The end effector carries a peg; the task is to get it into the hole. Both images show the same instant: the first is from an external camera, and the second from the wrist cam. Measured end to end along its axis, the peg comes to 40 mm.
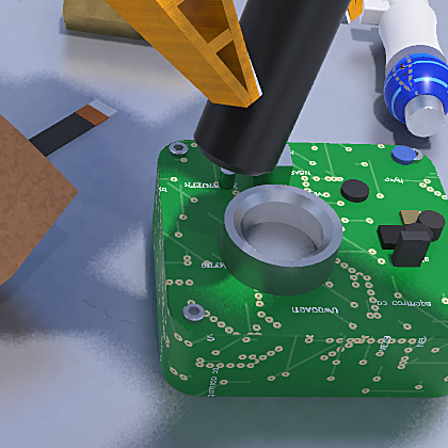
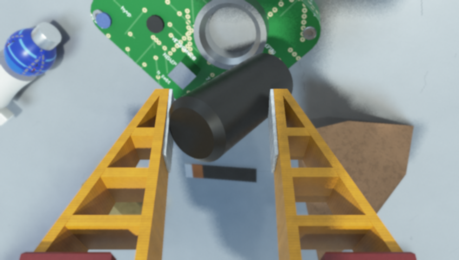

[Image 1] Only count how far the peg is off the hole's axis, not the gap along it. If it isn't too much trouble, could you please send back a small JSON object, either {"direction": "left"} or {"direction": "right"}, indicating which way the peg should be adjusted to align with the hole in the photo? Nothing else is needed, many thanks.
{"direction": "right"}
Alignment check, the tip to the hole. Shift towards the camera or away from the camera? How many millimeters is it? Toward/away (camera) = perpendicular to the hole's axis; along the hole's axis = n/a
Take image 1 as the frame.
away, 12 mm
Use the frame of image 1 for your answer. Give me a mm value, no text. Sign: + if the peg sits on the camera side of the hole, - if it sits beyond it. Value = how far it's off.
12
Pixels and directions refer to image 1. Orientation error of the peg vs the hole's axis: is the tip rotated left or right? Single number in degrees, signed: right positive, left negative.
-12.3
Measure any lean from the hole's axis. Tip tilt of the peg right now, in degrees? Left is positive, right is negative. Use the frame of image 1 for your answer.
+12.3°
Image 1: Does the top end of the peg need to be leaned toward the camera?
Yes
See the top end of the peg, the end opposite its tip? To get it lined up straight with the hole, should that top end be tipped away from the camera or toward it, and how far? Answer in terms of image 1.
Toward the camera, 19.7 degrees.
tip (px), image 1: [231, 158]
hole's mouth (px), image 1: [283, 223]
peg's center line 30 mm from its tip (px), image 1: [290, 18]
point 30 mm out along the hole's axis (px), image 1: [307, 118]
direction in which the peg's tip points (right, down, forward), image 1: [-0.34, 0.83, 0.45]
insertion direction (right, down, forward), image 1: [-0.07, 0.70, 0.71]
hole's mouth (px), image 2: [229, 35]
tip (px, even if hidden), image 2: [269, 78]
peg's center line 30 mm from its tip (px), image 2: [214, 117]
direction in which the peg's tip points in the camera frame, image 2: [0.55, -0.42, 0.72]
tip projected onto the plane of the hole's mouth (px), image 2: [276, 51]
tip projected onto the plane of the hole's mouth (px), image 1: [216, 248]
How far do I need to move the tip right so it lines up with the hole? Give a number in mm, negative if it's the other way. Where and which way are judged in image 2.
-18
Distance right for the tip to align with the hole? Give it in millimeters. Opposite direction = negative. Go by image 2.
-18
